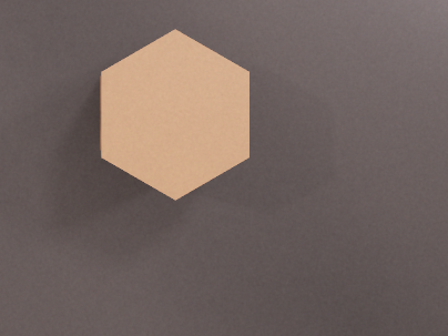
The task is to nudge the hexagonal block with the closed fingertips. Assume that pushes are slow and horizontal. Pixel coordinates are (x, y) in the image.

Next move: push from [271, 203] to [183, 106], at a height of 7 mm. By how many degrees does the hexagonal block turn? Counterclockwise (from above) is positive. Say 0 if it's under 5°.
31
